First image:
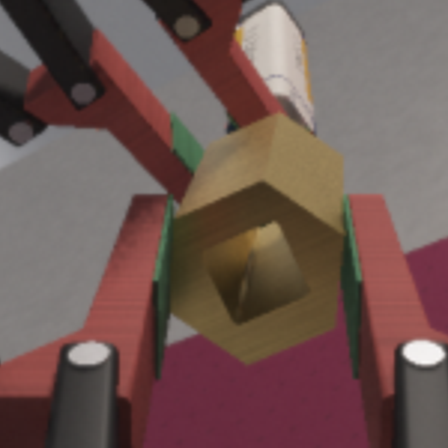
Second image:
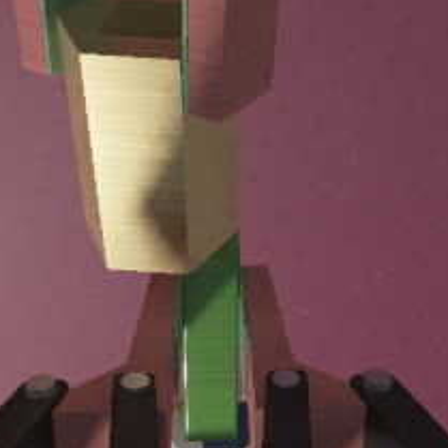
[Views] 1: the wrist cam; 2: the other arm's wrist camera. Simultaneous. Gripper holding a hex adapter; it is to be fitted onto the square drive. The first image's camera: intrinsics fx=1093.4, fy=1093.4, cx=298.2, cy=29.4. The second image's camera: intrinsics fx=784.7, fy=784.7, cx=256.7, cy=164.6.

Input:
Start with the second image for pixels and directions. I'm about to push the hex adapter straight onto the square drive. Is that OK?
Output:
Not yet. Tilt the hex adapter's rear end 9 deg away from the viewer, pivoting on its leading end. Turn it 8 deg anticlockwise, as seen from its rear end. Move the hex adapter 10.0 mm to the right and 14.5 mm away from the viewer. Then slide it straight on.
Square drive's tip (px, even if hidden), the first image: [273, 236]
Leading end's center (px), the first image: [273, 186]
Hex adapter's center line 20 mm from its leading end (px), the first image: [266, 221]
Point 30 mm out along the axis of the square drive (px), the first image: [275, 313]
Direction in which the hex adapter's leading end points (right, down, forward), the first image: [0.04, -0.16, 0.99]
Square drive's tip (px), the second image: [210, 241]
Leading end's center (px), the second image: [161, 225]
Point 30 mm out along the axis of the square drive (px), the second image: [210, 116]
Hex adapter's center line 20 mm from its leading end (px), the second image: [155, 141]
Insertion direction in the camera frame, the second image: [-0.03, 0.88, 0.47]
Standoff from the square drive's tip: 13.5 mm
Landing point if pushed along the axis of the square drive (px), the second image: [163, 282]
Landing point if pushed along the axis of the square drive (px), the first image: [272, 158]
